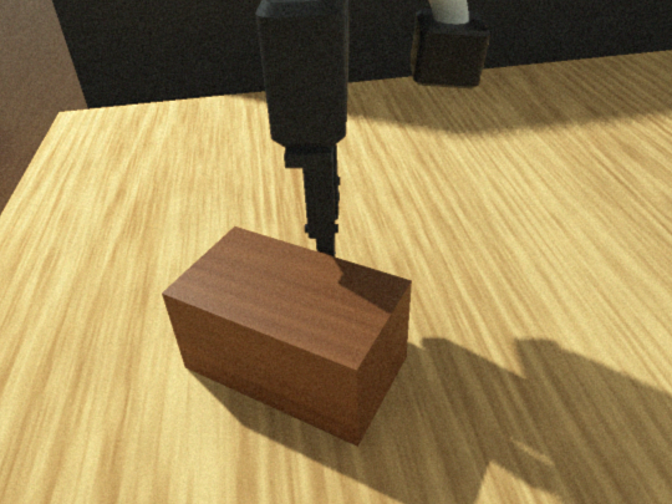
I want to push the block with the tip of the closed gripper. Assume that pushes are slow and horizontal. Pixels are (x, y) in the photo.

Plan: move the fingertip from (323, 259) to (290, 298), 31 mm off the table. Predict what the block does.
It slides, and turns counterclockwise by about 10° (seen from above).
